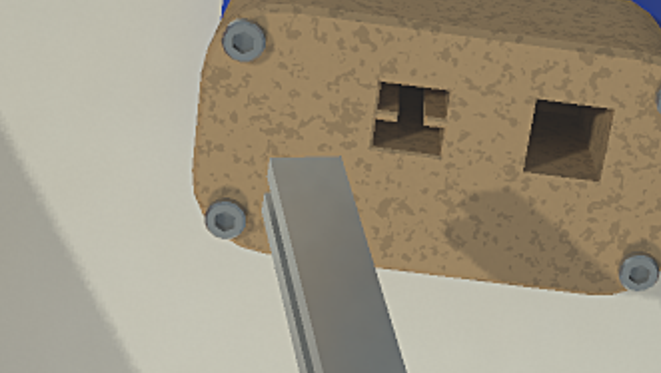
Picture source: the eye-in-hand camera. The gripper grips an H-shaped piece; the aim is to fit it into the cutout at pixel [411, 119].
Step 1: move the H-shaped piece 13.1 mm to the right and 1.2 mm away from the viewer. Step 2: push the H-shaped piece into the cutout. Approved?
No. Swing the H-shaped piece's rear end 16 degrees to the left and 21 degrees toward the viewer, pivoting on its tip. Then make that move, and slide it straight in.
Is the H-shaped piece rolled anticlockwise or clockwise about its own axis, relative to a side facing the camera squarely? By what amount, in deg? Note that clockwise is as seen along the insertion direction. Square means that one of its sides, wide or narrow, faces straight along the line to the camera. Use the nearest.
18 degrees clockwise
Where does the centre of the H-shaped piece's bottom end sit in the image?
[300, 181]
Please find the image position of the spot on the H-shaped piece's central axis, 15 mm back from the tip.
[325, 275]
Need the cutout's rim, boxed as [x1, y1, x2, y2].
[372, 82, 449, 156]
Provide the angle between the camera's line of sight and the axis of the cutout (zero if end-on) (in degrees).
20
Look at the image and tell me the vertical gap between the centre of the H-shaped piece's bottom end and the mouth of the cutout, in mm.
28.4
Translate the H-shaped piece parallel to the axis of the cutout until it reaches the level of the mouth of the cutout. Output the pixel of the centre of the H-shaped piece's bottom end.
[316, 101]
